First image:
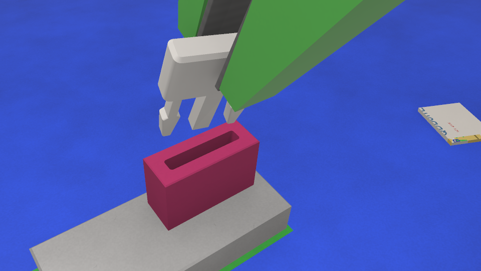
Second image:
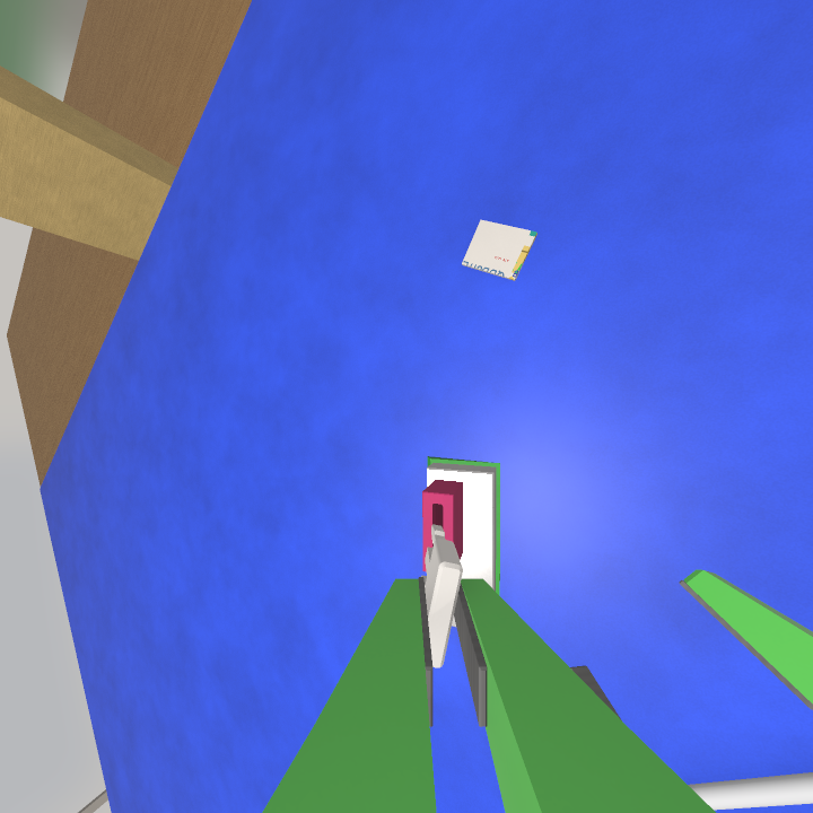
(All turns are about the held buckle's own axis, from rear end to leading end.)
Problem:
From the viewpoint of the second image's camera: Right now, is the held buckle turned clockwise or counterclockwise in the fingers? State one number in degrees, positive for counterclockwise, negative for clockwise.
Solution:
-12
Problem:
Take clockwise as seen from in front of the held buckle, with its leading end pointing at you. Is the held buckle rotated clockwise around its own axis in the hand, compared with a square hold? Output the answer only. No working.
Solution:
no
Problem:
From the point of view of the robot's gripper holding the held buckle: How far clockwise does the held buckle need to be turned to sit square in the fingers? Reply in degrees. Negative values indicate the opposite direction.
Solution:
-12
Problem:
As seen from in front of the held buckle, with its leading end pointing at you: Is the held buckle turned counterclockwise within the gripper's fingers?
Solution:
yes
